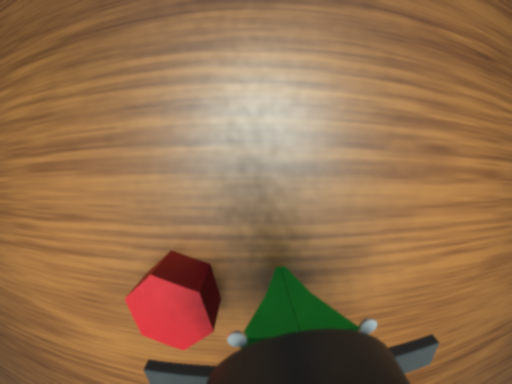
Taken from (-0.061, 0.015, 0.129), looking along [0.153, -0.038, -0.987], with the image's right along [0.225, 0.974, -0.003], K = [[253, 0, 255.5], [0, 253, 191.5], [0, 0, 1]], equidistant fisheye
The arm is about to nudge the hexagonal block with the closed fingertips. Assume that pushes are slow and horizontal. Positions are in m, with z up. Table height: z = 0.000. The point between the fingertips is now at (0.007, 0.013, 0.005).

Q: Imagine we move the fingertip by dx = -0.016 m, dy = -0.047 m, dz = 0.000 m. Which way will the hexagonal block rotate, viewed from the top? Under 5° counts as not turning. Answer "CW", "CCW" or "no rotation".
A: CCW
